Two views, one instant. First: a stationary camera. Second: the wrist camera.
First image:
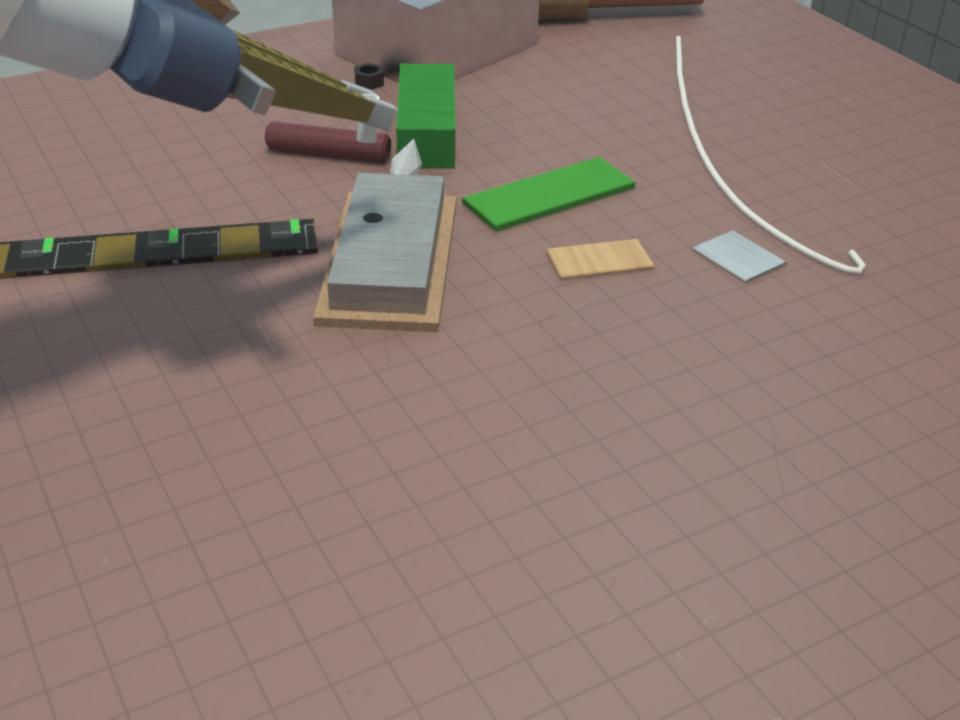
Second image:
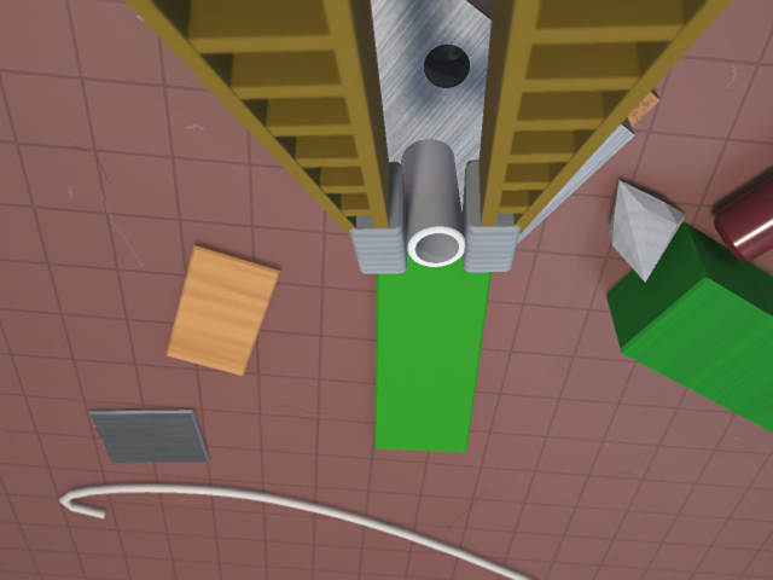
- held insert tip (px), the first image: x=366, y=139
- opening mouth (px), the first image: x=373, y=217
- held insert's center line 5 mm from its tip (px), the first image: x=367, y=128
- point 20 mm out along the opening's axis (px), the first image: x=371, y=177
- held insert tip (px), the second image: x=427, y=159
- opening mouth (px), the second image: x=446, y=66
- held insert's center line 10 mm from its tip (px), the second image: x=432, y=205
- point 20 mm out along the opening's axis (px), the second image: x=448, y=116
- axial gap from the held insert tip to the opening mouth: 40.9 mm
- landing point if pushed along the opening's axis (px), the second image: x=427, y=48
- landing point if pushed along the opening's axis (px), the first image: x=370, y=224

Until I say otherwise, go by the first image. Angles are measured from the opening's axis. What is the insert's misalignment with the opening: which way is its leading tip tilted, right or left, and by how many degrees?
Left, 7 degrees

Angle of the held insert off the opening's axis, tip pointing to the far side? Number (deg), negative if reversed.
-8

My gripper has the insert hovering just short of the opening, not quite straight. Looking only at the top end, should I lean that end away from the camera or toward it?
Toward the camera.

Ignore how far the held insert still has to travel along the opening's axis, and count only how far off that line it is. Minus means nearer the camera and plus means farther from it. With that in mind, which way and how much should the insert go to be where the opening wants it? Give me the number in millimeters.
+5.1 mm

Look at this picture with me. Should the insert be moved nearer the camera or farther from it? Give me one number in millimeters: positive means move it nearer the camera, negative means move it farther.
-5.1 mm
